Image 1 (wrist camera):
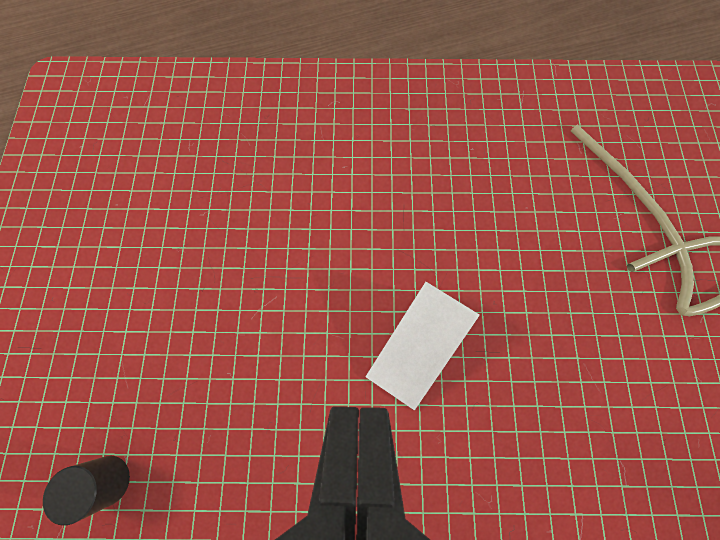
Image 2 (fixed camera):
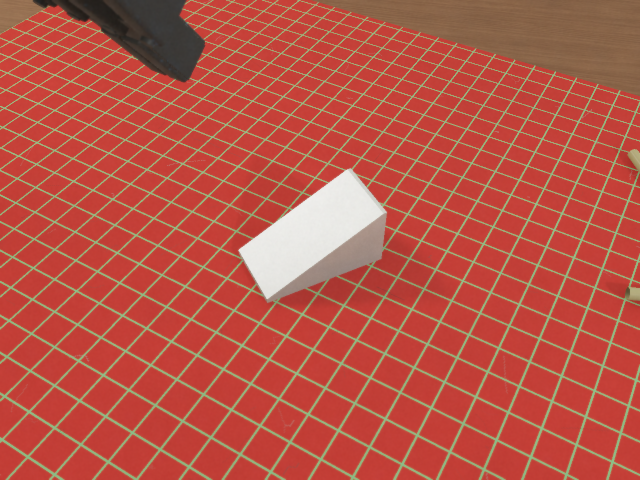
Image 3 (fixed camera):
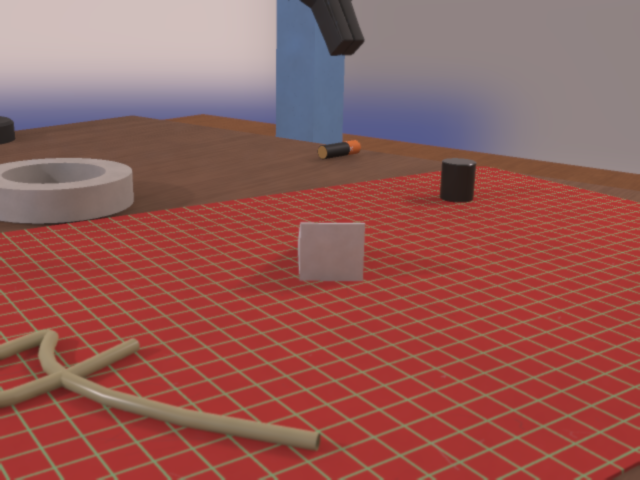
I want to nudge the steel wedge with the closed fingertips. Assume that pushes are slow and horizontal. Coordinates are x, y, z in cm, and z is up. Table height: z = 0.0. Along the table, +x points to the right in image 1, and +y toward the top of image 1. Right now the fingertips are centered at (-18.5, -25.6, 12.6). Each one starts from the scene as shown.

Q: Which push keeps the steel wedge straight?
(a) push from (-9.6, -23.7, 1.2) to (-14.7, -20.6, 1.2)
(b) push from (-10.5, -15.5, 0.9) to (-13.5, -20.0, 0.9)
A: (b)

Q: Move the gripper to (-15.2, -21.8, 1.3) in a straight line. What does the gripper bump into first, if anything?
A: The steel wedge
